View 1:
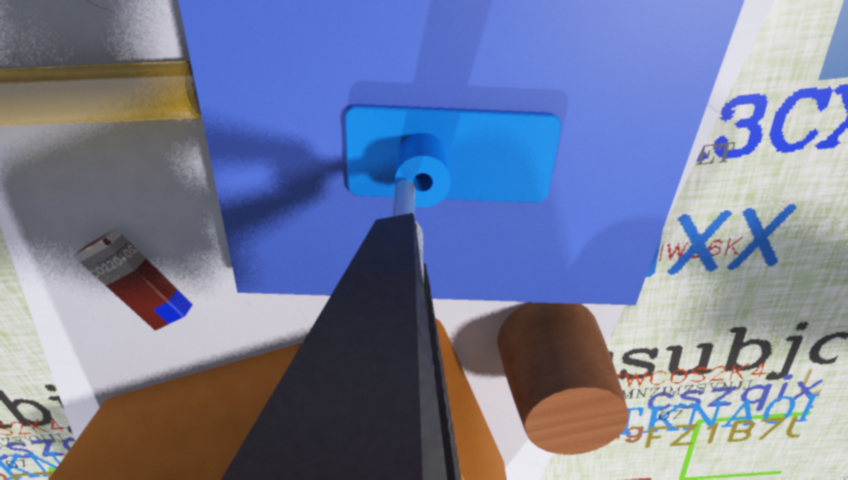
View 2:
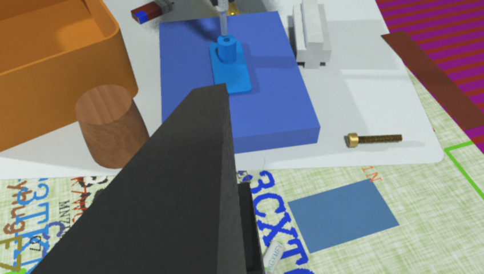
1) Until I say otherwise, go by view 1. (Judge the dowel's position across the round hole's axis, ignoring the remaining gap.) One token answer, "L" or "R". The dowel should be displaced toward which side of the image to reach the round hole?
R
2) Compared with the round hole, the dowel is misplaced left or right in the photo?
Left
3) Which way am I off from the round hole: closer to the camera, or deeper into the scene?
Deeper into the scene.
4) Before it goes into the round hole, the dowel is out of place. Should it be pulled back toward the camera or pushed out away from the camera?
Pulled back
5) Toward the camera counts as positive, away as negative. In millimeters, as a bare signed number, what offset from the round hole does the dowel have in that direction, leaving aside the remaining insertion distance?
-1.0
